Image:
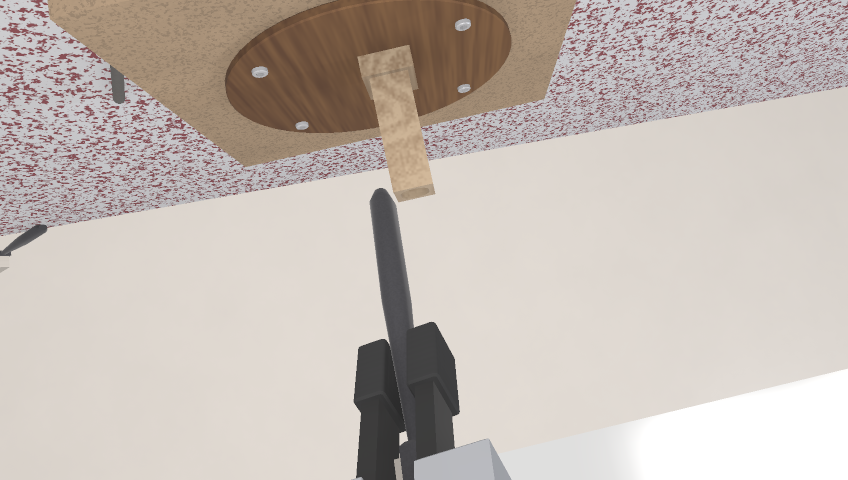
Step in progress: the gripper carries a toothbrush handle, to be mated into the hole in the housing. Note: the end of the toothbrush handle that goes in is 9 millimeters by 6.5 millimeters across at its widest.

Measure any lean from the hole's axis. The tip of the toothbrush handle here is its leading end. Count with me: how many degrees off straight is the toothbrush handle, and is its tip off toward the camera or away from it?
30 degrees, away from the camera.
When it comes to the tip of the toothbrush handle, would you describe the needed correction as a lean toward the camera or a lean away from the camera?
Toward
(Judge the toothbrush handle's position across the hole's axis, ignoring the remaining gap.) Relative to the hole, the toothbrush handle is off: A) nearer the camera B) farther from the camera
A
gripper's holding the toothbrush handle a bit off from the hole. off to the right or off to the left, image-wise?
to the left
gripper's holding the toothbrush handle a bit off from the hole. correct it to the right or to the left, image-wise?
to the right
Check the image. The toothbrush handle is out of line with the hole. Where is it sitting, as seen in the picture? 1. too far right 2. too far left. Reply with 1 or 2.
2
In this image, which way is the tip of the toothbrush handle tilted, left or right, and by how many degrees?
Right, 2 degrees
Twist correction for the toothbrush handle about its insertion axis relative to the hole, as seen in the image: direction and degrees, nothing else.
clockwise 12°
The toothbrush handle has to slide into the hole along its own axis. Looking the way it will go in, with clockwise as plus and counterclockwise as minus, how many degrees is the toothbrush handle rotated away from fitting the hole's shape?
-12°
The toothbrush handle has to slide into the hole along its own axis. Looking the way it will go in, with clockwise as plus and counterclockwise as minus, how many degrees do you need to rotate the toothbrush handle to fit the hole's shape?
+12°
